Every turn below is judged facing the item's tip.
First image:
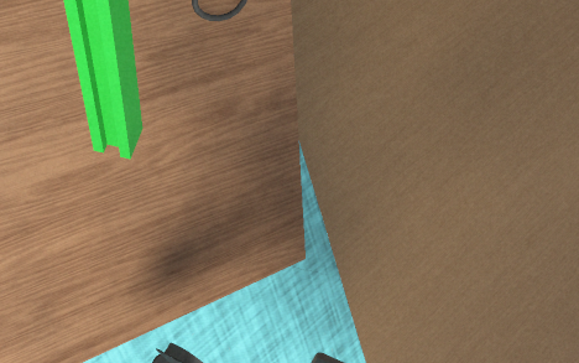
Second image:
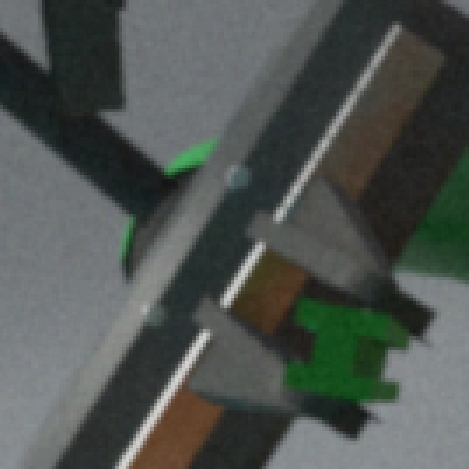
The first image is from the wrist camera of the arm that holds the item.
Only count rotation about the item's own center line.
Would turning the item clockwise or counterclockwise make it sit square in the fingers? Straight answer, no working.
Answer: Clockwise
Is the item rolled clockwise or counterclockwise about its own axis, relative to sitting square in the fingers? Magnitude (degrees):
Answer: 20° counterclockwise
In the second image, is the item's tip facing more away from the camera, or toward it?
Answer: Toward
